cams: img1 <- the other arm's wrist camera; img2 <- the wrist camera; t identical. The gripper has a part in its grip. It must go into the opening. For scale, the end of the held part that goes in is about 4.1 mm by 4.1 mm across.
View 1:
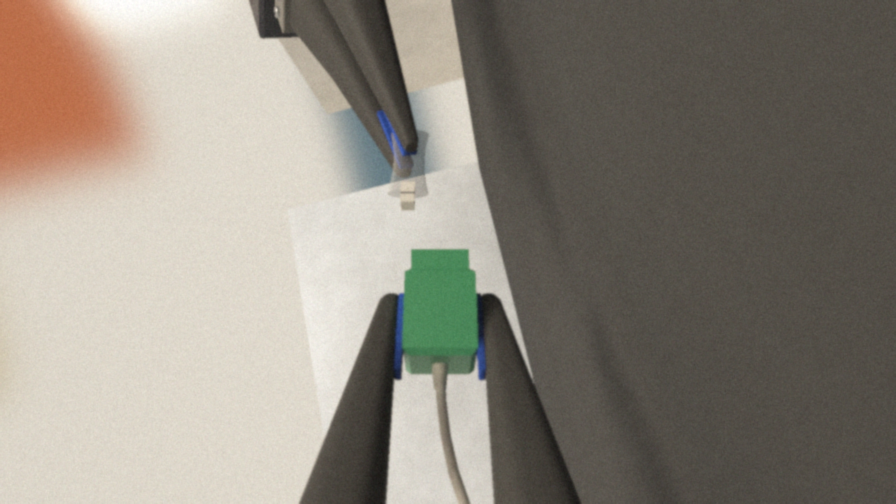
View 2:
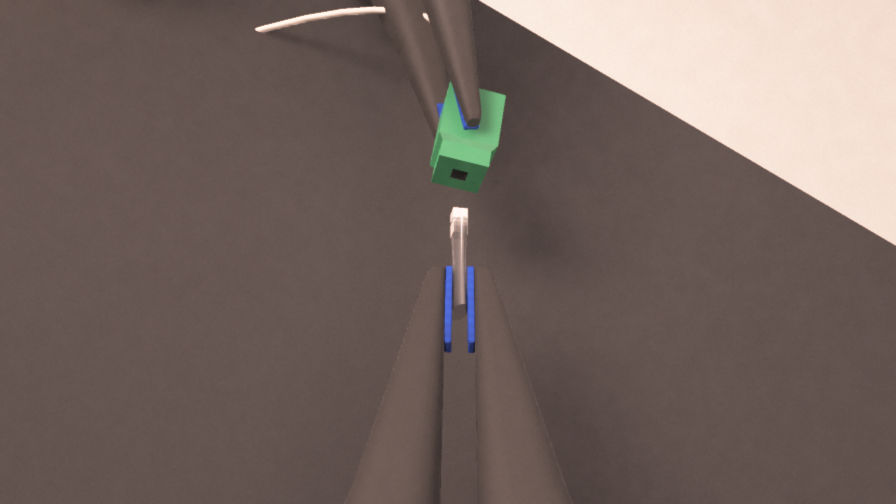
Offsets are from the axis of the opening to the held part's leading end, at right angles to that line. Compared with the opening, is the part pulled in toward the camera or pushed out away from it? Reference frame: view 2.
Pulled in
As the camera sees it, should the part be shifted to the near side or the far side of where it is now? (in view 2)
the far side
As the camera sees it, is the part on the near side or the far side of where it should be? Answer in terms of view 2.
the near side
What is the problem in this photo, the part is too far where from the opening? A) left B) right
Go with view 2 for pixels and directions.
B
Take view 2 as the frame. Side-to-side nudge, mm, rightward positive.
-1.9 mm
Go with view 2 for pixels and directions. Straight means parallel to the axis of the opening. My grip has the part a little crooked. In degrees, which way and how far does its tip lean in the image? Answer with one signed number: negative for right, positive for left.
9°
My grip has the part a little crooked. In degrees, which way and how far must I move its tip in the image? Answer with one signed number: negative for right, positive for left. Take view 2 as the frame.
-9°
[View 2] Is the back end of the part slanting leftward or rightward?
It slants rightward.
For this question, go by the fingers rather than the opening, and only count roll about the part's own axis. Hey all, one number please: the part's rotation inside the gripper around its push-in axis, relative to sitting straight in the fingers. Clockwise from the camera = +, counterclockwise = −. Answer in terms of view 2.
11°
